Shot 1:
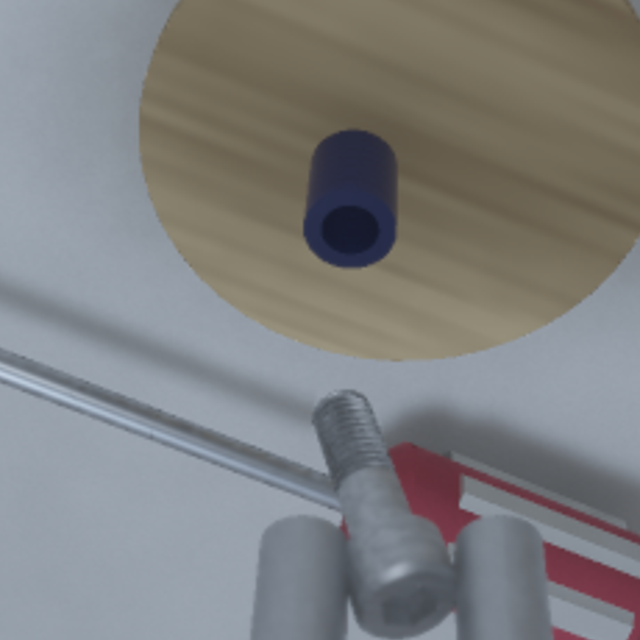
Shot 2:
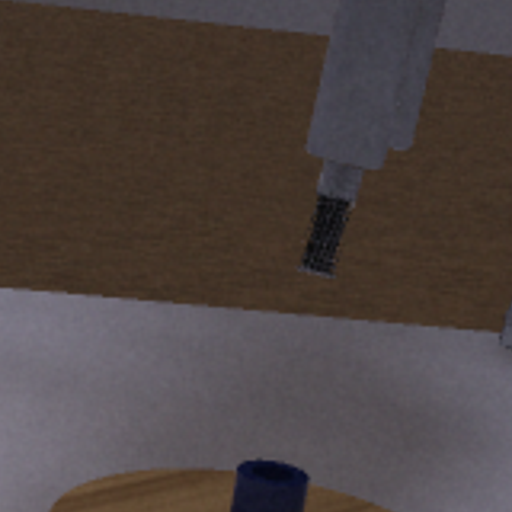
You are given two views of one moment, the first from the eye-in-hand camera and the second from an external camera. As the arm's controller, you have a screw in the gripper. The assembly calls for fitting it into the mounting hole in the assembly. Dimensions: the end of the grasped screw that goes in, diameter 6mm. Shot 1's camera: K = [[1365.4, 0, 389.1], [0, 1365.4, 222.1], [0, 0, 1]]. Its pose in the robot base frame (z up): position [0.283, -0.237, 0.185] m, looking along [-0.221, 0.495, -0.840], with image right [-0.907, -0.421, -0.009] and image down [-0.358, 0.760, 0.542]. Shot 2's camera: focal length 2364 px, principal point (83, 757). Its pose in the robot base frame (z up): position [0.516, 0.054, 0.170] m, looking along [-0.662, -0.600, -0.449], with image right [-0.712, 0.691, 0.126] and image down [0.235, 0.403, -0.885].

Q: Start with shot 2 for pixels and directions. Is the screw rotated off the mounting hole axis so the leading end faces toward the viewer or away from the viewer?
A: toward
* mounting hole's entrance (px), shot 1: (350, 230)
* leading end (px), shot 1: (340, 411)
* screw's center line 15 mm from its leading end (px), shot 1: (379, 521)
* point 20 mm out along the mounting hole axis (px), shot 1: (343, 335)
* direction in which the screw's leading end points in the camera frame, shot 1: [-0.26, -0.54, 0.80]
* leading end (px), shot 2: (315, 274)
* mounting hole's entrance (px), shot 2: (273, 473)
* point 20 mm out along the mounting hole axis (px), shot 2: (295, 344)
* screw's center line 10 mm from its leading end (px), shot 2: (333, 204)
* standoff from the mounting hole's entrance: 30.7 mm
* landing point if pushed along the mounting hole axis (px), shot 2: (280, 474)
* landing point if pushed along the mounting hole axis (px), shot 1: (351, 238)
